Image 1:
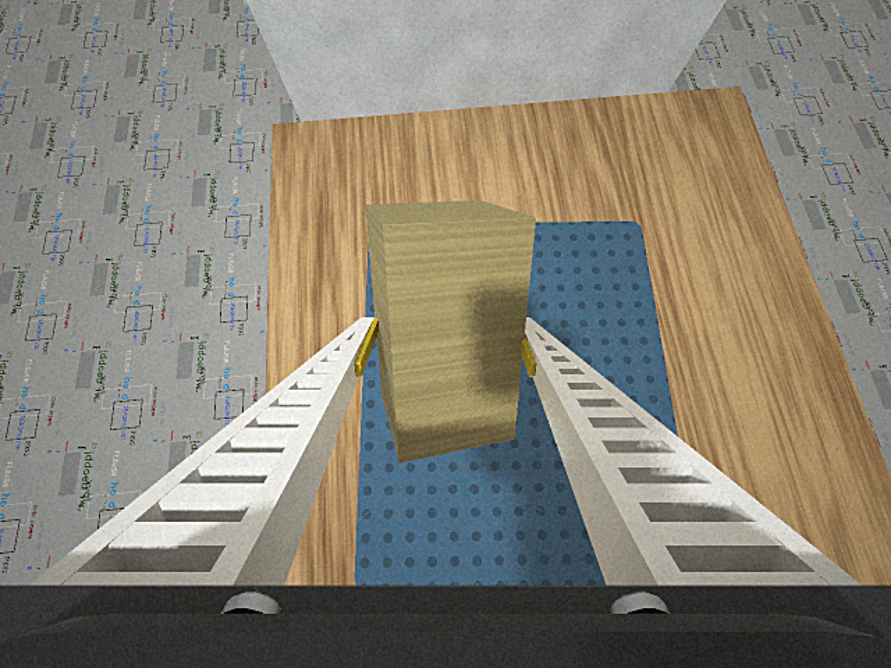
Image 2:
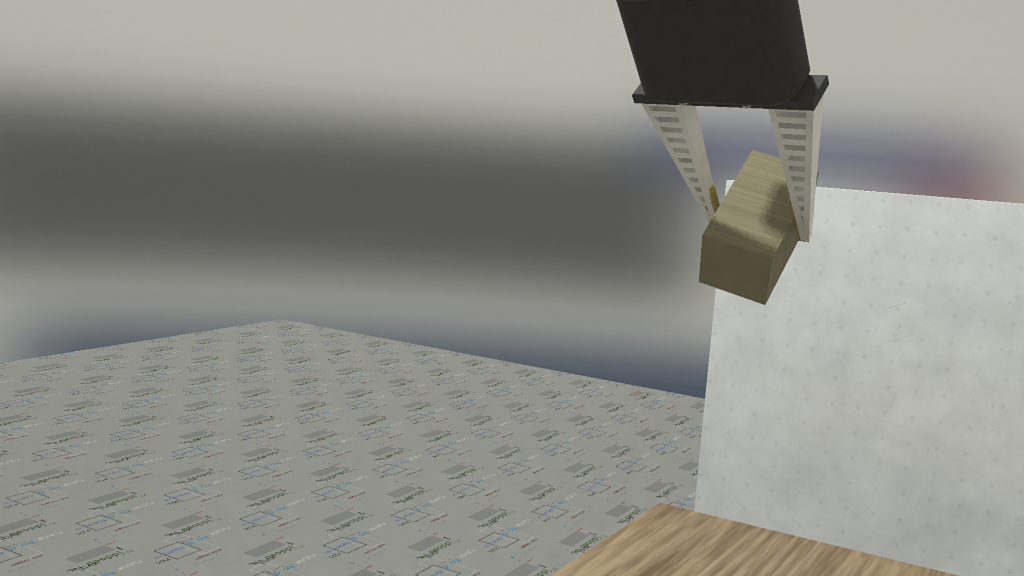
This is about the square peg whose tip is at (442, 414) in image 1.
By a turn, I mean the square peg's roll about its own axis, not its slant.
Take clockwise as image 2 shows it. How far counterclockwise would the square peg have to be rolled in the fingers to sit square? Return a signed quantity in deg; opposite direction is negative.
17
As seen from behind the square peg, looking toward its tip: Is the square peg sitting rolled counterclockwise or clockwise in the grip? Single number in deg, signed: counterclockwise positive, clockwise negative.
17
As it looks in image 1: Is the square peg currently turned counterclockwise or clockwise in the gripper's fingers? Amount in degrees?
Counterclockwise, 17 degrees
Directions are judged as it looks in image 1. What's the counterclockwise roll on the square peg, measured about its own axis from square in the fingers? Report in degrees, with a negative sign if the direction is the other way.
17
